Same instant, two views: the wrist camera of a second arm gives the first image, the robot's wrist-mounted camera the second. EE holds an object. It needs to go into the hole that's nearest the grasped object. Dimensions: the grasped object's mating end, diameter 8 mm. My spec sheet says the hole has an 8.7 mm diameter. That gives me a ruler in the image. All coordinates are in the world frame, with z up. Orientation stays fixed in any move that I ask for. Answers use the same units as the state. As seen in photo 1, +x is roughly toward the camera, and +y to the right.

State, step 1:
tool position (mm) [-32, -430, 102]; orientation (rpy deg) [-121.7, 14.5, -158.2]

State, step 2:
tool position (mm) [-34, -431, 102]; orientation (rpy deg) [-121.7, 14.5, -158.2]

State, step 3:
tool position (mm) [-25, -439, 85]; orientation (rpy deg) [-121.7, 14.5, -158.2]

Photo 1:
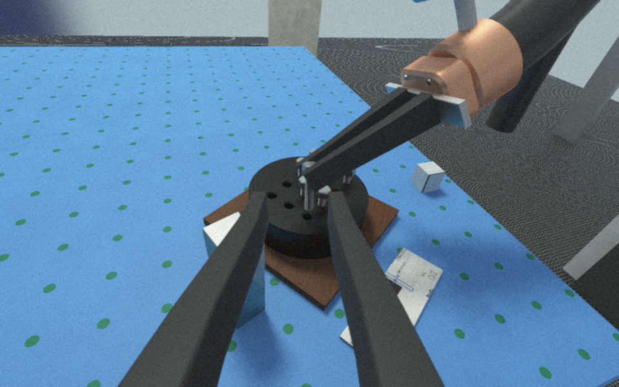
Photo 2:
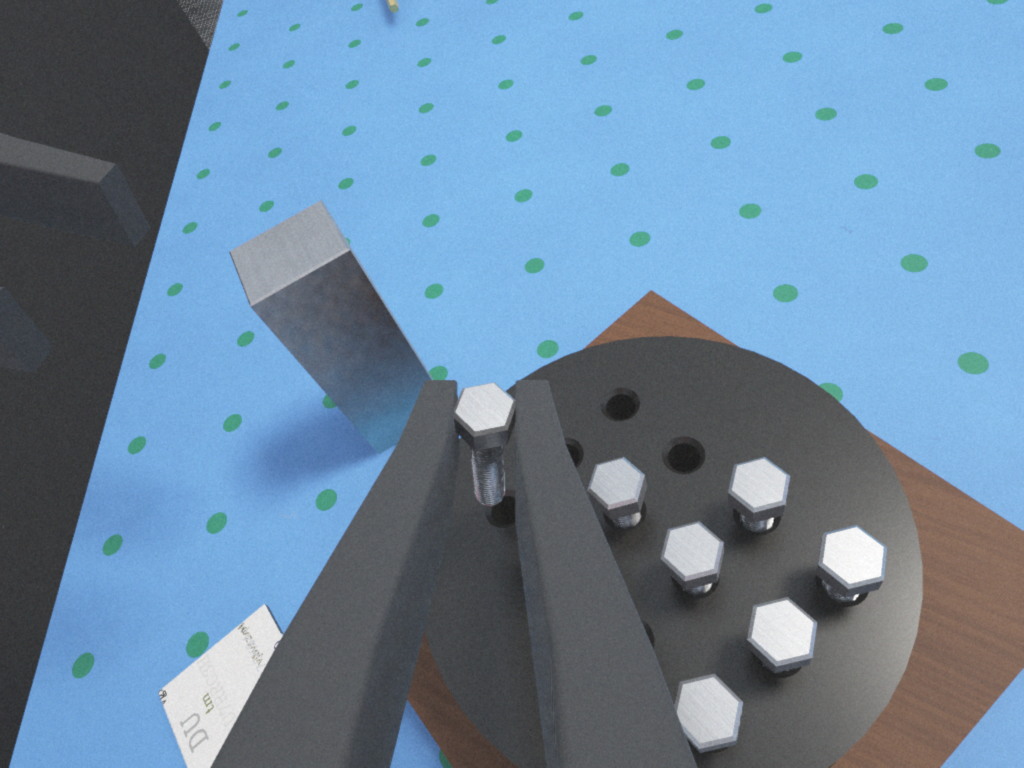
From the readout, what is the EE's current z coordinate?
85 mm
